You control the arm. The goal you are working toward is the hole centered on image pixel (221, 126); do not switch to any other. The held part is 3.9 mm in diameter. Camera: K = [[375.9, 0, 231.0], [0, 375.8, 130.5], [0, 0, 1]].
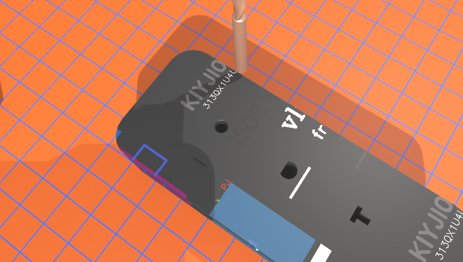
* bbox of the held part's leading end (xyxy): [235, 63, 246, 74]
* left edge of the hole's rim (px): (214, 126)
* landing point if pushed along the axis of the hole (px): (241, 72)
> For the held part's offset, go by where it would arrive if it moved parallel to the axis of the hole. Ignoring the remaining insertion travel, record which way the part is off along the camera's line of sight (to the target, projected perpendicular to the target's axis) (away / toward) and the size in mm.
Away, 19.6 mm
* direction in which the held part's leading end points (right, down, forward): [0.04, 0.33, 0.94]
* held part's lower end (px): (241, 68)
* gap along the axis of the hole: 2.5 mm
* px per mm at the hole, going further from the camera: 2.9
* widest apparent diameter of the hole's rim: 13 px
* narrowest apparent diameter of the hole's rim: 12 px
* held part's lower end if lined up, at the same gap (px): (221, 123)
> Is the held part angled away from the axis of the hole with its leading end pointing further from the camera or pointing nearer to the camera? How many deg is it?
0 degrees
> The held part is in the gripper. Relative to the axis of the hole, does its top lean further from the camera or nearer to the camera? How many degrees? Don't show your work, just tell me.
0 degrees
